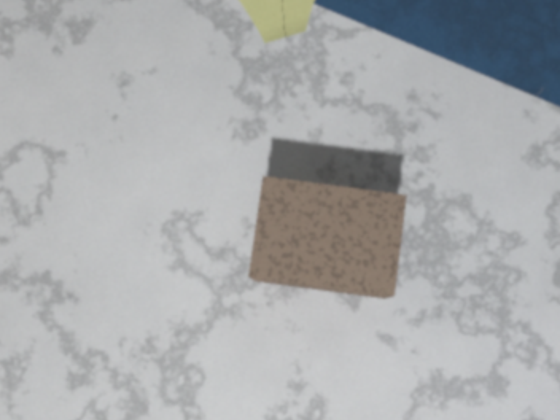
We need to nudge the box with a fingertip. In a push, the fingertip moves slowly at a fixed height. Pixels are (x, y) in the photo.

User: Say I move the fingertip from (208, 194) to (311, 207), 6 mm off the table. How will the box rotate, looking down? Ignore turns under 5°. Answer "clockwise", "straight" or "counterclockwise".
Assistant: clockwise
